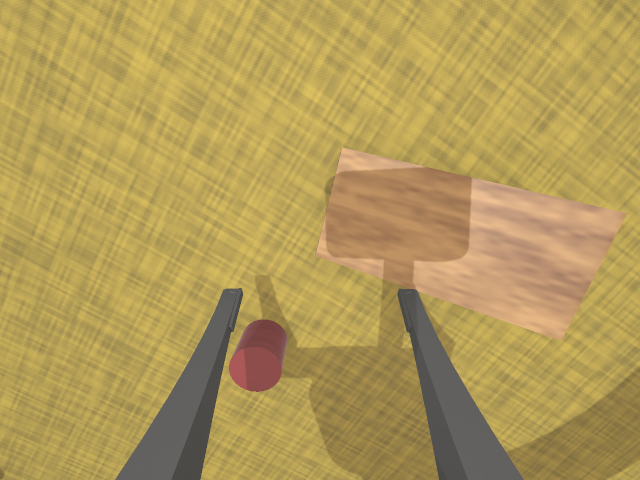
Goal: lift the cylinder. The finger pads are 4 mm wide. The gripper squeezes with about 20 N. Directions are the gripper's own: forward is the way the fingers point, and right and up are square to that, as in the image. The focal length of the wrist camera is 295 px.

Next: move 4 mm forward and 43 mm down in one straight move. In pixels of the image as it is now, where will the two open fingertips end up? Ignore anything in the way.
(256, 333) and (383, 334)

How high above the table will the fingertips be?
12 mm

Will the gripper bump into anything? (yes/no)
yes
